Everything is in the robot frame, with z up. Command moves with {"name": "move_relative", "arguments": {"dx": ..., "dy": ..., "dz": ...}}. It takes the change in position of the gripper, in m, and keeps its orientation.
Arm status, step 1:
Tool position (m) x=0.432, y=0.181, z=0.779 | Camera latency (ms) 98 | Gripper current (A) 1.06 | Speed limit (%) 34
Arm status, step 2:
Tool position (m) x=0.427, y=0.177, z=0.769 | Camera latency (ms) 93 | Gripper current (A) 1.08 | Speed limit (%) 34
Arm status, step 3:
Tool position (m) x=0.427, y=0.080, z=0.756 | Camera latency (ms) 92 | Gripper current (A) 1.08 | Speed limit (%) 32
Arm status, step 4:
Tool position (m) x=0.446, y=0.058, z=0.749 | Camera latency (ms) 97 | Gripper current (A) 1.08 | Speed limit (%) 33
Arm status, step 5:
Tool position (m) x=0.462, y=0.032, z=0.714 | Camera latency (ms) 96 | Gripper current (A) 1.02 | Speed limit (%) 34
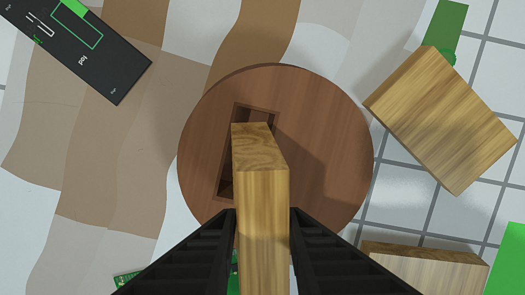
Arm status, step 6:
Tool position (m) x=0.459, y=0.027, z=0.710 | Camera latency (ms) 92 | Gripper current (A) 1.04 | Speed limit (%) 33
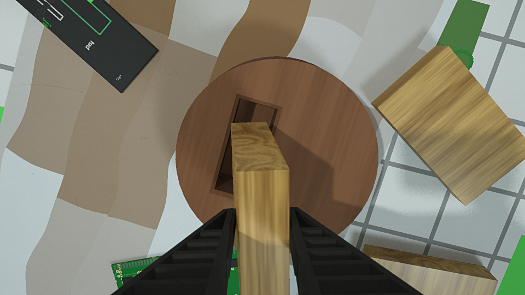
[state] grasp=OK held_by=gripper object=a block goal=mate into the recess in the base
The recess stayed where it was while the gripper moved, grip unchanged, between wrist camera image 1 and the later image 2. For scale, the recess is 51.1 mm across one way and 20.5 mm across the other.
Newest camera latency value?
92 ms
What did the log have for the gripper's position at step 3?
x=0.427, y=0.080, z=0.756
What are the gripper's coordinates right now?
x=0.459, y=0.027, z=0.710
